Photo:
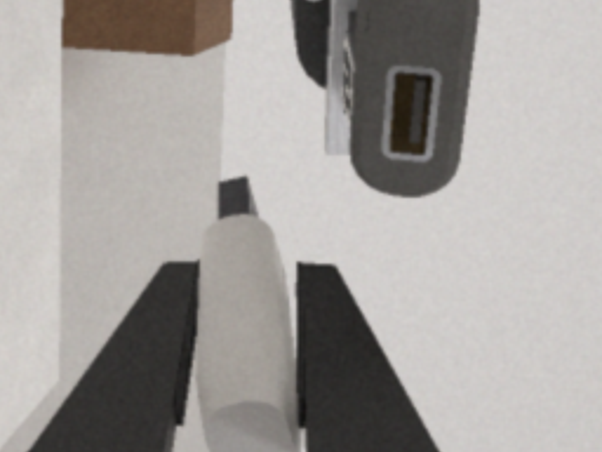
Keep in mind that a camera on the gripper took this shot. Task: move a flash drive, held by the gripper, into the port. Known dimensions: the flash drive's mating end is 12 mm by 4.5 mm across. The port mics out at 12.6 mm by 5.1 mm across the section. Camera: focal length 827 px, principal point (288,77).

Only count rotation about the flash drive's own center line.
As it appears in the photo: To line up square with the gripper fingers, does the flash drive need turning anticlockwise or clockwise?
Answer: Clockwise

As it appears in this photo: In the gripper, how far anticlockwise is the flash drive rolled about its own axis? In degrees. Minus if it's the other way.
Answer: 13

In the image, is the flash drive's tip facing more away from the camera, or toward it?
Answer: Away

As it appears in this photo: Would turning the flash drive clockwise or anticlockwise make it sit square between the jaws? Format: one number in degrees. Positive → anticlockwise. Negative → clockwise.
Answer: -13

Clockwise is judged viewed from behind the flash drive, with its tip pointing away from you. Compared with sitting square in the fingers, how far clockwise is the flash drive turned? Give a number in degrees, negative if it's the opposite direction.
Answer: -13
